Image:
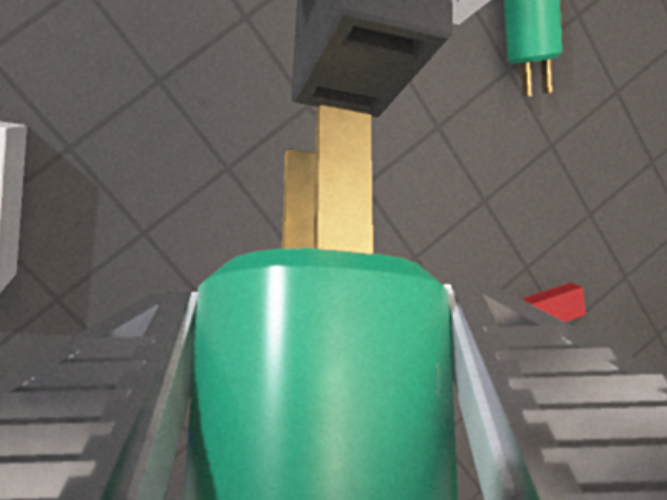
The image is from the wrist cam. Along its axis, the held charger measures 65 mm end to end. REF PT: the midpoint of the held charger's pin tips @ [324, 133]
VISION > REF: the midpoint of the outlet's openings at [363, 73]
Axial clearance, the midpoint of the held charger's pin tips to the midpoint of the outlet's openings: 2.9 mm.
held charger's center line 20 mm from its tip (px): [322, 288]
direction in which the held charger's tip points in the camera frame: [0.01, -0.96, 0.29]
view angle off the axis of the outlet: 59.7°
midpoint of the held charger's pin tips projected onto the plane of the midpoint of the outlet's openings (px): [325, 112]
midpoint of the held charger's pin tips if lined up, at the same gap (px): [362, 97]
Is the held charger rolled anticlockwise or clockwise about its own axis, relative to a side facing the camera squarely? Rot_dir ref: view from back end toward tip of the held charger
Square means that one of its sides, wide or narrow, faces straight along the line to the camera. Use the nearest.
clockwise
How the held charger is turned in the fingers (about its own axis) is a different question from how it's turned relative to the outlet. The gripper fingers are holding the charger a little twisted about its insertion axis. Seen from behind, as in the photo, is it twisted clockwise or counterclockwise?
Clockwise
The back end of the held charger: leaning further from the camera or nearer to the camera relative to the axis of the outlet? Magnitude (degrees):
1.5° nearer
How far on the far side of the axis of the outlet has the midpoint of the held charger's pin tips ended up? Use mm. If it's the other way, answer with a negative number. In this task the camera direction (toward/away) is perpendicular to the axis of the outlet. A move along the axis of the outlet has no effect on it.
9.6
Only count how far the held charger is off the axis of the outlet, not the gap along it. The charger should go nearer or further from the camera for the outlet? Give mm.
Nearer, 9.6 mm.
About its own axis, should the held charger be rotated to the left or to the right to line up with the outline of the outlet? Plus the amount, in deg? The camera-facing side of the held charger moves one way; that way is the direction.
3.0° left
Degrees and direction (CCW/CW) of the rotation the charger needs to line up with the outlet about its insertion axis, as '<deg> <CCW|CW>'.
3.0 CCW
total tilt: 2.2°
